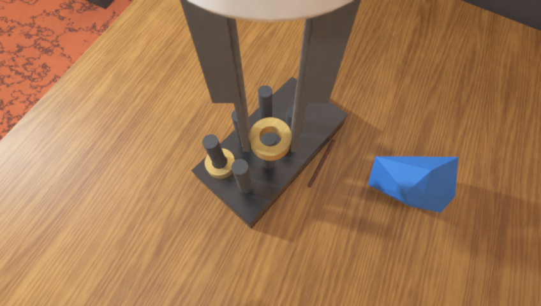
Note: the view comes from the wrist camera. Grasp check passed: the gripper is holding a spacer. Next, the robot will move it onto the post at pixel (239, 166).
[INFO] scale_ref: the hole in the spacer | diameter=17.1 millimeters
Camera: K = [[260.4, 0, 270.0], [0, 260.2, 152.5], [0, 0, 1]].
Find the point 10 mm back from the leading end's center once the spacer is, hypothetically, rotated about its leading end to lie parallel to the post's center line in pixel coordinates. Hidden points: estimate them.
(270, 135)

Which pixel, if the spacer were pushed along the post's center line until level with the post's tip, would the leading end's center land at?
(270, 155)

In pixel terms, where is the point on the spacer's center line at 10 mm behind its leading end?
(270, 136)

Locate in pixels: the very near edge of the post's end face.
(240, 174)

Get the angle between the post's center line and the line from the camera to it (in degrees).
23

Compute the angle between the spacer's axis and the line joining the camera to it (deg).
24

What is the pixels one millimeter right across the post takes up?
1.1

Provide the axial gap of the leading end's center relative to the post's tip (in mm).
27.2

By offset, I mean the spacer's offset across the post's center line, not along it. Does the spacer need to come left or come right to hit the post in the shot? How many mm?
Left, 28.3 mm

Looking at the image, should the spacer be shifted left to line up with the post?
Yes

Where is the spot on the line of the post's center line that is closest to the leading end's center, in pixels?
(235, 153)

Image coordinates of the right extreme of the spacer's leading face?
(290, 139)

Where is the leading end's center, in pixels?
(270, 141)

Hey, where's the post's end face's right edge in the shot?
(248, 165)

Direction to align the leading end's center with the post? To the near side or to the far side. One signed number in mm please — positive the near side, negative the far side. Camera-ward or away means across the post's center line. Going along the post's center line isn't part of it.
+6.0

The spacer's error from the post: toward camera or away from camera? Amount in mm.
Away from camera, 6.0 mm.
